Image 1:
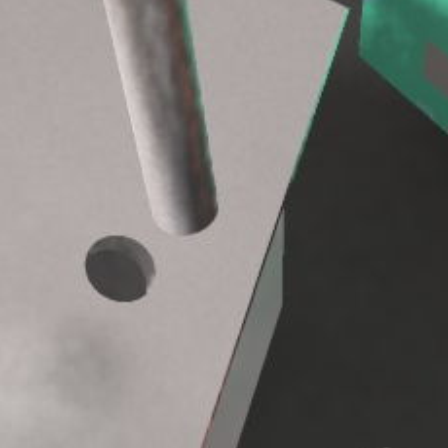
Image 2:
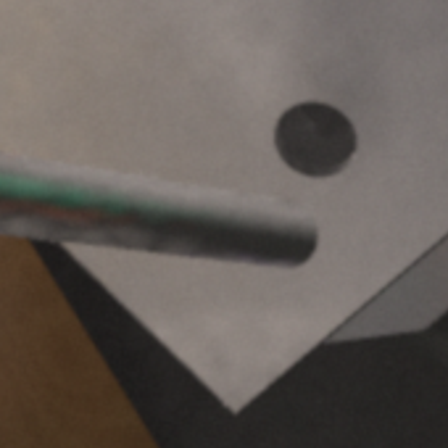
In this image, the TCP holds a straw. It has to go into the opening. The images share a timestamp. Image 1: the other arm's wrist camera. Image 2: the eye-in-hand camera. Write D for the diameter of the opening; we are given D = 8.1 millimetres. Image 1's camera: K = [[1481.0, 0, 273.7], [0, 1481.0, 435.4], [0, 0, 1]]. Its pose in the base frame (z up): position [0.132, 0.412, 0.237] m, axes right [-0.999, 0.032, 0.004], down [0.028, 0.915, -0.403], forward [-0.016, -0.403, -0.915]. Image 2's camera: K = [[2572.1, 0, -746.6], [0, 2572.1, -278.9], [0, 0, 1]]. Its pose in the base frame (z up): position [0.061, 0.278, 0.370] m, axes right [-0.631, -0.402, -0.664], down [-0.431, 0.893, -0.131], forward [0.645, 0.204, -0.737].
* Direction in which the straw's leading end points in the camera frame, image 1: [0.06, 0.44, 0.89]
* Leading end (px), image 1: (185, 207)

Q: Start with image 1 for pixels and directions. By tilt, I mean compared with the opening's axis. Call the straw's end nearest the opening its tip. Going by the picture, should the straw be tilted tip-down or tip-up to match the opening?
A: tip-up
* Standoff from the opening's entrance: 23 mm

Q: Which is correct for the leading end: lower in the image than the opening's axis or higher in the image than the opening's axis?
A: Lower

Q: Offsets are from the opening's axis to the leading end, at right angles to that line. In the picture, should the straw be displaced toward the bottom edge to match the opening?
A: No

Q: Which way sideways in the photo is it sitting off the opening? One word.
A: right

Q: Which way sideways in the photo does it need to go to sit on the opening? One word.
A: left
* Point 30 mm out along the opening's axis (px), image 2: (284, 220)

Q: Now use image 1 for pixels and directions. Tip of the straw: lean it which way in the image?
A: Left

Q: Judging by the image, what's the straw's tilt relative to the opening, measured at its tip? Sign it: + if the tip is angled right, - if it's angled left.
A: 22.4°
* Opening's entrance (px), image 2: (315, 139)
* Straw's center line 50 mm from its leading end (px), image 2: (44, 199)
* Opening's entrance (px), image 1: (120, 268)
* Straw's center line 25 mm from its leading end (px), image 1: (151, 30)
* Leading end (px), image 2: (284, 234)
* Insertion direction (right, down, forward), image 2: [0.46, -0.11, 0.88]
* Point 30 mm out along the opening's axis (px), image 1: (196, 142)
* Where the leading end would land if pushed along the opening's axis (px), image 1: (127, 297)
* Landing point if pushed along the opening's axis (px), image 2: (308, 170)
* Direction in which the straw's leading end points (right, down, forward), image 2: [0.68, 0.20, 0.71]
